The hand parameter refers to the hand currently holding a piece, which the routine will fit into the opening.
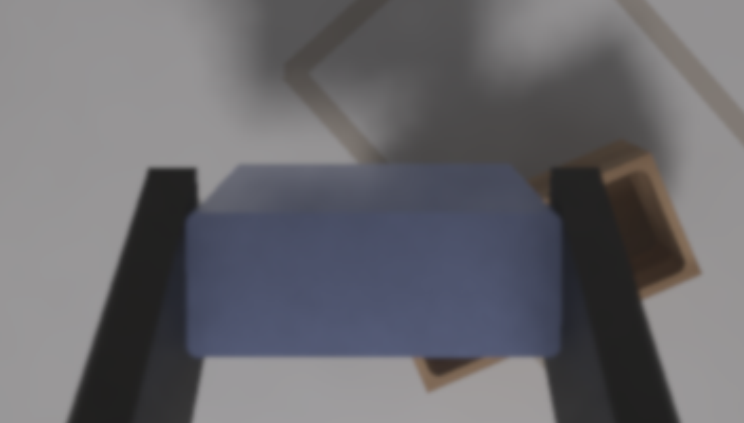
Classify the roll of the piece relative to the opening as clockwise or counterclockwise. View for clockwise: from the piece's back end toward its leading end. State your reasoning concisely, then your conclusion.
Across its leading end, its midline runs from (233,218) to (514,218)
Matched to the opening, that would run from (246,273) to (502,162)
So it's rolled about 24° clockwise
=> clockwise

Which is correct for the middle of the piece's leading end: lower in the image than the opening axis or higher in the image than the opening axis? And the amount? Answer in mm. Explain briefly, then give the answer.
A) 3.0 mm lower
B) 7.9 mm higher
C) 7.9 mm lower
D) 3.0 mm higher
Leading end at (374,218), opening at (538,273)
Gap along the axis ≈ 3.3 mm
Pushed straight in, it lands at (374,214)
Its miss has a component of 59.8 px up in the image
Scale that way ≈ 7.54 px/mm
Offset = 59.8 / 7.54 = 7.9 mm
=> B

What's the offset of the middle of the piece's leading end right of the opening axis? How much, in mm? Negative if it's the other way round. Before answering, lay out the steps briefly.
Leading end at (374,218), opening at (538,273)
Gap along the axis ≈ 3.3 mm
Pushed straight in, it lands at (374,214)
Its miss has a component of 164.8 px left
Scale that way ≈ 7.6 px/mm
Offset = 164.8 / 7.6 = 21.7 mm
=> -21.7

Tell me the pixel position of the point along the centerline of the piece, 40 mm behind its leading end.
(374,284)

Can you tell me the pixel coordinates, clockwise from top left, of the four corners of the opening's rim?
(387,278), (645,166), (689,269), (432,380)

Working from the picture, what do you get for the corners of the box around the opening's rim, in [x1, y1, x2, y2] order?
[387, 166, 689, 380]

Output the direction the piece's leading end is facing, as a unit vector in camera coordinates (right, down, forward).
[-0.01, -0.06, 1.00]

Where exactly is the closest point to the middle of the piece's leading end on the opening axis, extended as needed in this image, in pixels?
(542,278)

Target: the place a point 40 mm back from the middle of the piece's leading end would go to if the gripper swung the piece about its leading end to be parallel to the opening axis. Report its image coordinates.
(374,283)
